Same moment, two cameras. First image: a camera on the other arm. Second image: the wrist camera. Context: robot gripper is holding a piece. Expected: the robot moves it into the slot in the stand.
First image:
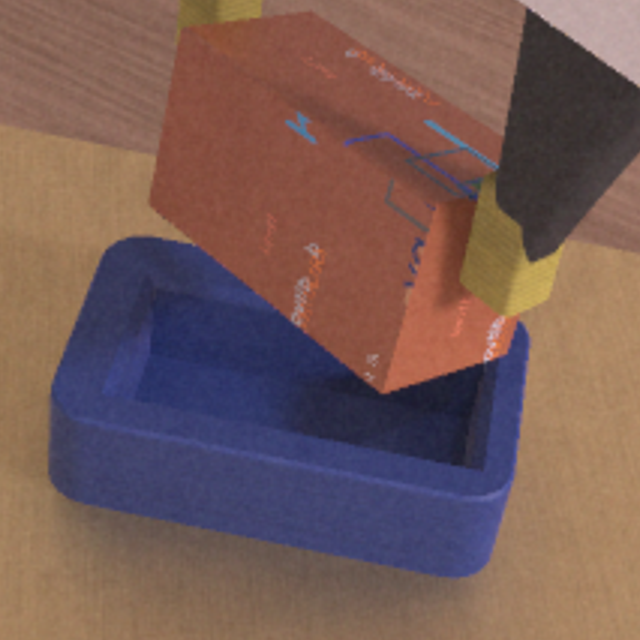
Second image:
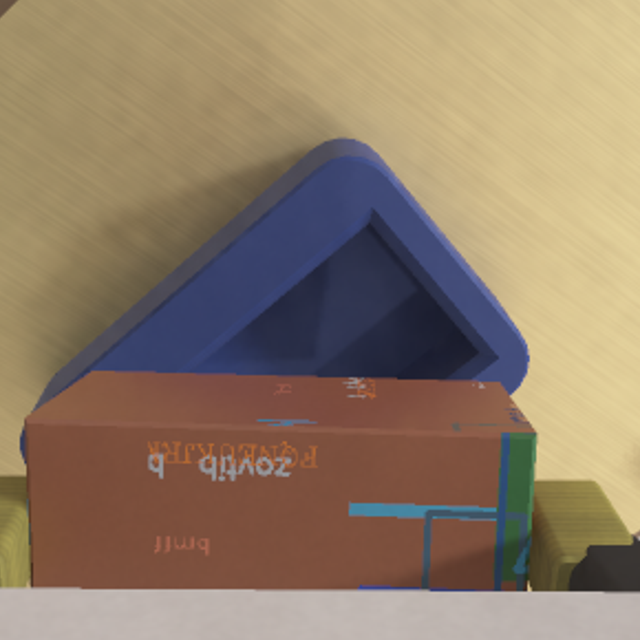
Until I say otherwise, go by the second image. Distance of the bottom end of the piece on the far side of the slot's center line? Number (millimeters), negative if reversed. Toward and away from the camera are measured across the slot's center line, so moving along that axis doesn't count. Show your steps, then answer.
The second image: leading end at (292, 467), slot at (285, 407)
The first image: leading end at (322, 280), slot at (308, 366)
Let g be the gap along the axis, d the offset away from the second image's camera, and s the offset to the right in the second image
s ≈ 0.8 mm
In the second image it looks 8.6 mm out along the axis: 0.39 g + 0.92 d - 0.01 s = 8.6
In the first image it looks 13.7 mm out along the axis: 0.74 g - 0.5 d - 0.46 s = 13.7
Solving: g = 19.7 mm, d = 1.0 mm
Answer: 1.0
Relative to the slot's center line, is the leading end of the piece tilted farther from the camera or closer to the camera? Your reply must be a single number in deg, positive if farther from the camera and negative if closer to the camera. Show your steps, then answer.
Leading end at (292, 467)
30 mm back along its center line: (276, 537)
If it were straight, that would be at (296, 581)
The difference has a component of 42.0 px closer to the camera
At about 7.51 px/mm, that's 42.0 / 7.51 = 5.6 mm
Its tail end leans asin(5.6 / 30) = 11° that way, so its leading end points farther from the camera
Answer: 11
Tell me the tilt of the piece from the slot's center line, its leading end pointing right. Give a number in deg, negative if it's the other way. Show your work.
Leading end at (292, 467)
30 mm back along its center line: (276, 537)
If it were straight, that would be at (296, 581)
The difference has a component of 18.4 px left
At about 8.66 px/mm, that's 18.4 / 8.66 = 2.1 mm
Its tail end leans asin(2.1 / 30) = 4° that way, so its leading end points right
Answer: 4
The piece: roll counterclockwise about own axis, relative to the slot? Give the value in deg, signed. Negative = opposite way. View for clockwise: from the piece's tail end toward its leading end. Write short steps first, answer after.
Across its leading end, its midline runs from (99, 461) to (489, 473)
Matched to the slot, that would run from (148, 584) to (445, 342)
So it's rolled about 42° clockwise
Answer: -42
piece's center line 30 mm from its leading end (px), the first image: (366, 109)
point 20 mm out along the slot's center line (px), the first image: (324, 274)
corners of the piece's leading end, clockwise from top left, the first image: (151, 208), (272, 183), (501, 356), (381, 394)
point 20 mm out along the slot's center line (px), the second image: (286, 461)
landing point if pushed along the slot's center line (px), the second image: (290, 413)
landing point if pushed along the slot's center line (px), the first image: (307, 372)
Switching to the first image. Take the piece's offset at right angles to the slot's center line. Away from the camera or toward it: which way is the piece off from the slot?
toward
